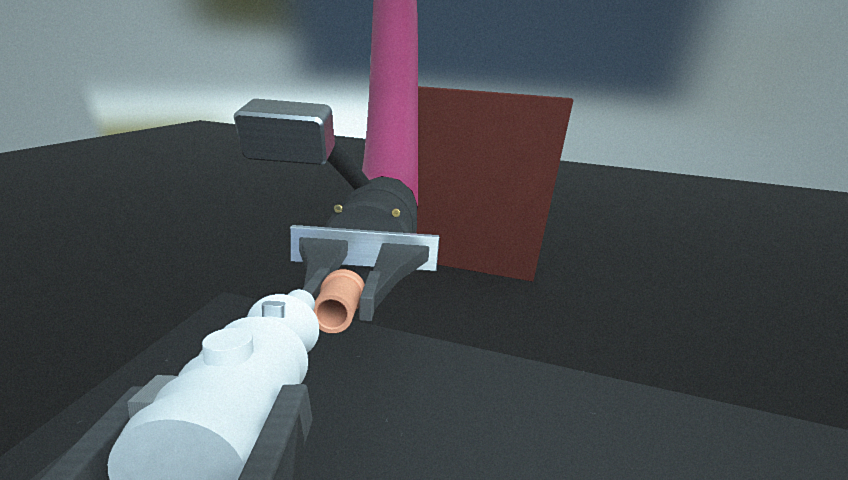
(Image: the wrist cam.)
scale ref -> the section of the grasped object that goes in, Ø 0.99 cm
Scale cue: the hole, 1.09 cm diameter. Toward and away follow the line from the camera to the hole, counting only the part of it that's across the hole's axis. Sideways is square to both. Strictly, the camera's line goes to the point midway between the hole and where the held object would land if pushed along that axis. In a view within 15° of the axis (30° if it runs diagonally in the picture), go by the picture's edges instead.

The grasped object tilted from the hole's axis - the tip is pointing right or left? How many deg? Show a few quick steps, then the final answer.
Tip at (300, 302)
50 mm back along its center line: (228, 405)
If it were straight, that would be at (224, 405)
The difference has a component of 2.9 px right
At about 5.07 px/mm, that's 2.9 / 5.07 = 0.6 mm
Its back end leans asin(0.6 / 50) = 1° that way, so its tip points left
Final answer: Left, 1°

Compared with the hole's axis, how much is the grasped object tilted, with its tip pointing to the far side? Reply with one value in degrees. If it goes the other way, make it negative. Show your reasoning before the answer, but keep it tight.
Tip at (300, 302)
50 mm back along its center line: (228, 405)
If it were straight, that would be at (224, 405)
The difference has a component of 1.7 px to the near side
At about 4.17 px/mm, that's 1.7 / 4.17 = 0.4 mm
Its back end leans asin(0.4 / 50) = 0° that way
Final answer: 0

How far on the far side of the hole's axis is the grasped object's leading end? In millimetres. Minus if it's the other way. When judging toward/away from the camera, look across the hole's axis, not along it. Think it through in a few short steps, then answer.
Tip at (300, 302), hole at (331, 314)
Gap along the axis ≈ 7.7 mm
Pushed straight in, it lands at (307, 293)
Its miss has a component of 6.2 px to the near side
Scale that way ≈ 2.56 px/mm
Offset = 6.2 / 2.56 = 2.4 mm
Final answer: -2.4

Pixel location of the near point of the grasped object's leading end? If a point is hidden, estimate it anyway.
(307, 291)

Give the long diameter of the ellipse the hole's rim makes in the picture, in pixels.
30 px

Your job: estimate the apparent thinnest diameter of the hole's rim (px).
27 px

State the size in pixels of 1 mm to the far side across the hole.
2.5

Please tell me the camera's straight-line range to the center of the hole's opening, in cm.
13.9 cm

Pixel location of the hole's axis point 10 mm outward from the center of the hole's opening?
(324, 327)

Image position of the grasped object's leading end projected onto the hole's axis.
(326, 324)
